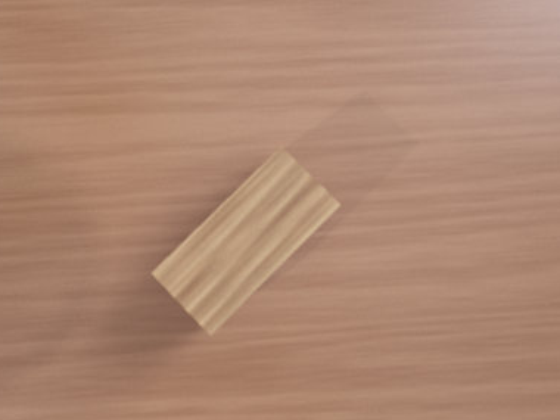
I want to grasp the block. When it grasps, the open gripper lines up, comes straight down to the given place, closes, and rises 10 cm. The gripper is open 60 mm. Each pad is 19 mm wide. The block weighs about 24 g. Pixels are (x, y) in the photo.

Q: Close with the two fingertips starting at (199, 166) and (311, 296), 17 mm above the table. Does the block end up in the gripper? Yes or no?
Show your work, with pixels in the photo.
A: Way in: clear.
The fingers overlap it by 5 mm from their tips.
Width at the pads: 29 mm
Once gripped, the pads press on it head-on.
Weight: about 24 g
Center of mass: (243, 239), 5 mm horizontally from the middle of where it's gripped
The pads can hold that.
Answer: Yes
